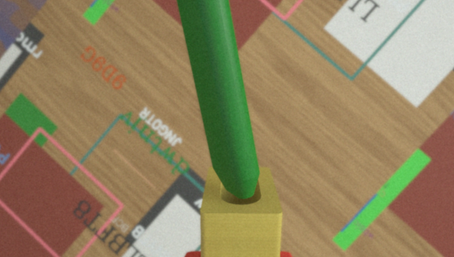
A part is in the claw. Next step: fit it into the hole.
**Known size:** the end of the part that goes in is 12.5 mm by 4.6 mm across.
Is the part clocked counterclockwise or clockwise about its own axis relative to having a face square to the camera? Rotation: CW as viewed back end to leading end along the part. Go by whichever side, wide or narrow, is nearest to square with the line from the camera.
counterclockwise
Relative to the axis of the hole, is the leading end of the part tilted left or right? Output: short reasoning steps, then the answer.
Leading end at (239, 191)
30 mm back along its center line: (202, 8)
If it were straight, that would be at (242, 4)
The difference has a component of 40.2 px left
At about 6.68 px/mm, that's 40.2 / 6.68 = 6.0 mm
Its back end leans asin(6.0 / 30) = 12° that way, so its leading end points right
Final answer: right
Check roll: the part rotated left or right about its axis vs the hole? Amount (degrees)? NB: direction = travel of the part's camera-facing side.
26 deg right
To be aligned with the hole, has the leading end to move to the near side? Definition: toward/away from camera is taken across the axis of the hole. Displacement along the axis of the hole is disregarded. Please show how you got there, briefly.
Leading end at (239, 191), hole at (240, 186)
Gap along the axis ≈ 1.6 mm
Pushed straight in, it lands at (238, 199)
Its miss has a component of 13.5 px to the near side
Scale that way ≈ 2.35 px/mm
Offset = 13.5 / 2.35 = 5.7 mm
Final answer: no
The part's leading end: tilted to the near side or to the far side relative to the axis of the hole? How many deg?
1 deg to the near side
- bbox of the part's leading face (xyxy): [225, 184, 253, 198]
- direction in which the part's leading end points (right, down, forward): [0.18, 0.96, 0.23]
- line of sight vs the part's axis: 67 deg
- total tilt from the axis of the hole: 12 deg
